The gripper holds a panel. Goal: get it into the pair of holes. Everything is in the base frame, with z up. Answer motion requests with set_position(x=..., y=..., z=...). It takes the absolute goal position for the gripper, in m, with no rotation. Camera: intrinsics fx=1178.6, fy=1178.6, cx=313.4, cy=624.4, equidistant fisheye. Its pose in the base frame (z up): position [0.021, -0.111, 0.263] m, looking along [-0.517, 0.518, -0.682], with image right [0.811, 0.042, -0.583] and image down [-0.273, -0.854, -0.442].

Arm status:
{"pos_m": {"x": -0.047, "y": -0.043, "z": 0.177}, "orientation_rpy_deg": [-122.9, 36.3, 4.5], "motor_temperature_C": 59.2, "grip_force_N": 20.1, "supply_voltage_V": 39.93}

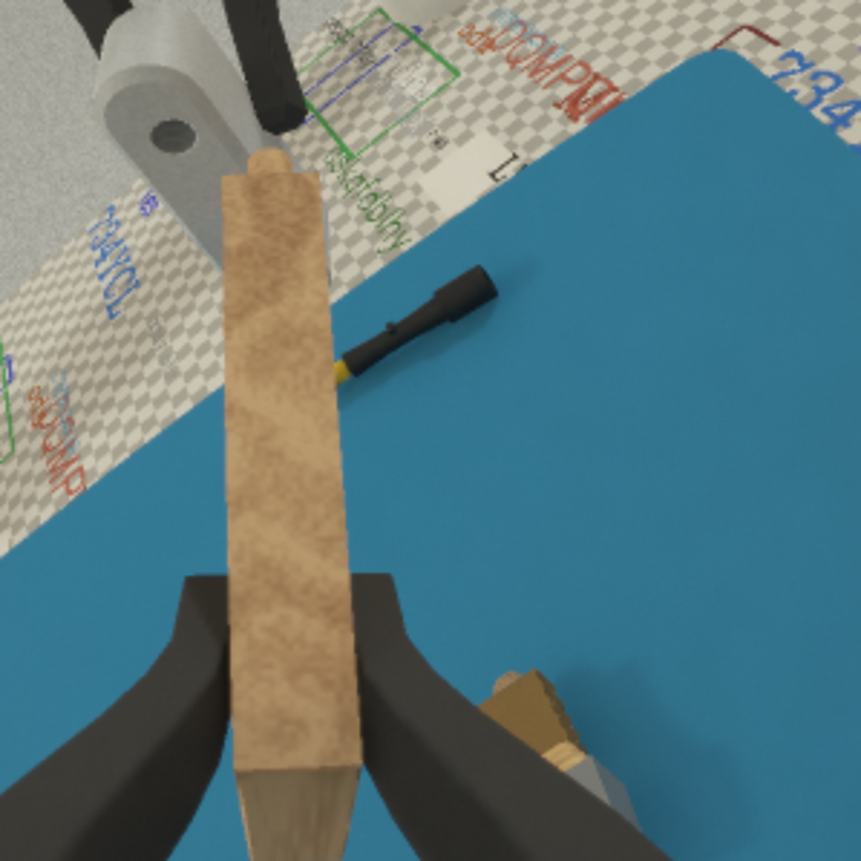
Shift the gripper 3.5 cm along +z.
set_position(x=-0.047, y=-0.043, z=0.212)

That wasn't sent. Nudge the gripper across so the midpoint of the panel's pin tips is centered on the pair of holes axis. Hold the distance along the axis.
set_position(x=-0.056, y=-0.043, z=0.177)

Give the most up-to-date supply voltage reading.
39.93 V
